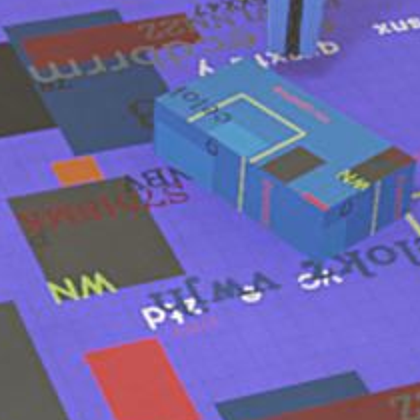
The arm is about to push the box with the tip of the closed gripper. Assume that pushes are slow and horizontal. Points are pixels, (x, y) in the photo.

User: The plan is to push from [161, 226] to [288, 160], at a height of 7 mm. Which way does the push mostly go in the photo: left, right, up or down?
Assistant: right

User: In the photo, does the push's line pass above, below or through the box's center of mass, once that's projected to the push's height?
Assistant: Through it

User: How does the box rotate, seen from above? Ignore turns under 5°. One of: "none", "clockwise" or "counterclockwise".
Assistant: none
